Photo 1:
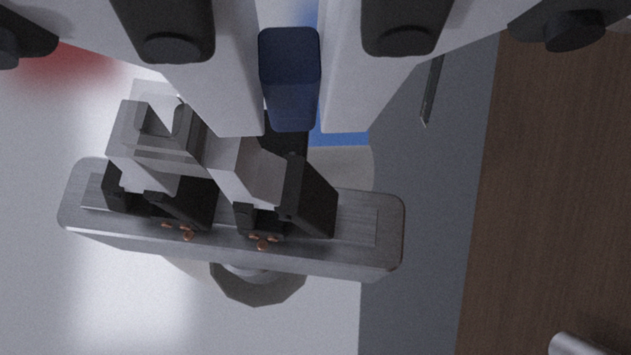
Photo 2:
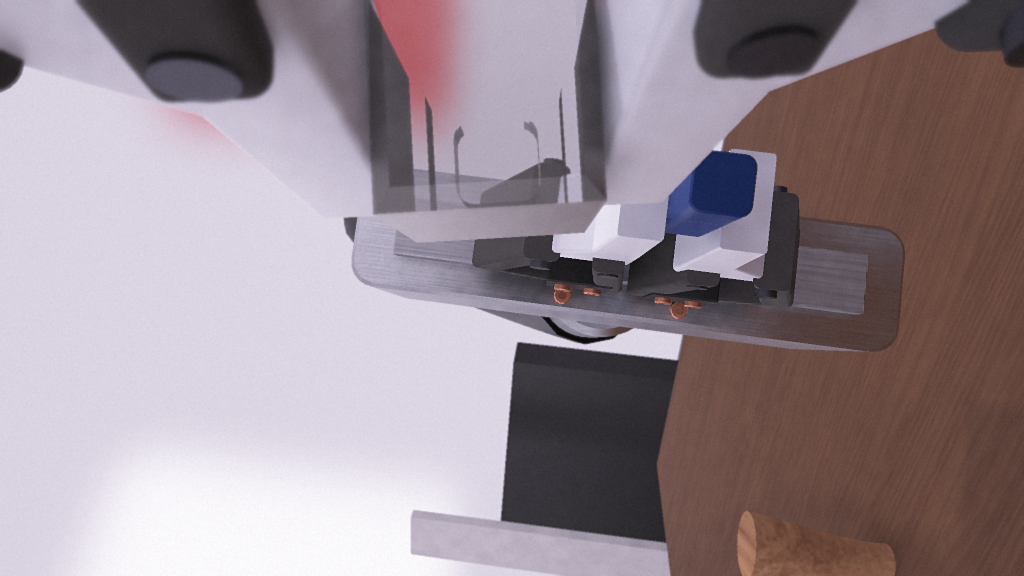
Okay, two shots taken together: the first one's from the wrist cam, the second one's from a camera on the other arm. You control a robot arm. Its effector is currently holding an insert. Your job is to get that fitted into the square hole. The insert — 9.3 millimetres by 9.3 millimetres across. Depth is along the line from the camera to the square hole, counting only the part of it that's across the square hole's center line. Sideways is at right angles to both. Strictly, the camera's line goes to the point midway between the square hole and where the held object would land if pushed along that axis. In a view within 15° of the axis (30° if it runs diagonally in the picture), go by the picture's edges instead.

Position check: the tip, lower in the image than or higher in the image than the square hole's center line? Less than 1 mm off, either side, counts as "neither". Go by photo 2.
neither
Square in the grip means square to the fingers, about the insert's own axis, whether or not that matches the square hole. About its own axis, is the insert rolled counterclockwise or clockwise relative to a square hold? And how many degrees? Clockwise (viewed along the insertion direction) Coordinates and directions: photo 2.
0 deg
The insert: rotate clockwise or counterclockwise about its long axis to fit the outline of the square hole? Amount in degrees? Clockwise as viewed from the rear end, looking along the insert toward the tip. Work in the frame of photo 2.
11 deg clockwise
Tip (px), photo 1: x=292, y=110
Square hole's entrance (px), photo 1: x=159, y=113
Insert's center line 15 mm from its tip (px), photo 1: x=290, y=82
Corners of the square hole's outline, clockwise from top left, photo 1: x=142, y=90, x=184, y=96, x=176, y=137, x=133, y=131
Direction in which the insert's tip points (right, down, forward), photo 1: [-0.03, 0.18, 0.98]
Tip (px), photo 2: x=723, y=182
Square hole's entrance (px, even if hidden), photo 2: x=498, y=170
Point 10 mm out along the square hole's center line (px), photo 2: x=501, y=185
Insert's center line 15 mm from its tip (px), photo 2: x=698, y=200
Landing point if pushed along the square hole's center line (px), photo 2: x=753, y=163
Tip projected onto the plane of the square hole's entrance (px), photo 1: x=293, y=128
